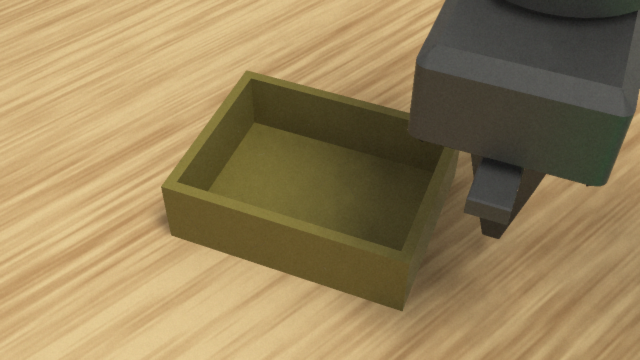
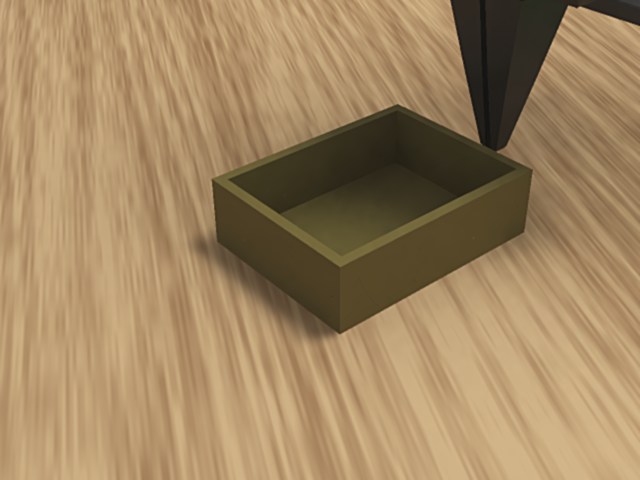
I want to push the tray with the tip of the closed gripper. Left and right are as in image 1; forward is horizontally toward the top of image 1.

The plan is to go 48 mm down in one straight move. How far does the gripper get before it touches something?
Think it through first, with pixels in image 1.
Path of the gripper's tip: [492, 229] to [473, 306]
Height above the table: 14 mm to -34 mm
After 15 mm, a finger hits the table at [492, 258].
Answer: About 15 mm
